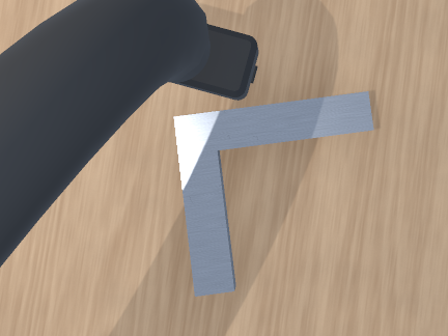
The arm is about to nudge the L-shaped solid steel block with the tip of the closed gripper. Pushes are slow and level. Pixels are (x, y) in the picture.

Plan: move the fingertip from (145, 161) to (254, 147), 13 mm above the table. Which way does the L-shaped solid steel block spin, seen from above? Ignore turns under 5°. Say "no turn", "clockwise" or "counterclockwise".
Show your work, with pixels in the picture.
In the picture, it goes mostly right.
The center of mass is at (246, 163).
The push's line passes above the center of mass.
Pushing right, above the center of mass, turns it clockwise.
Answer: clockwise
